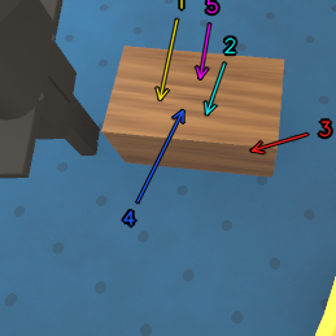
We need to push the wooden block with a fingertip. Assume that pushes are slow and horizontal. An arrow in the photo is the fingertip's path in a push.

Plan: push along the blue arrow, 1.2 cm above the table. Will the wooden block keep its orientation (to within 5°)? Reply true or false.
false
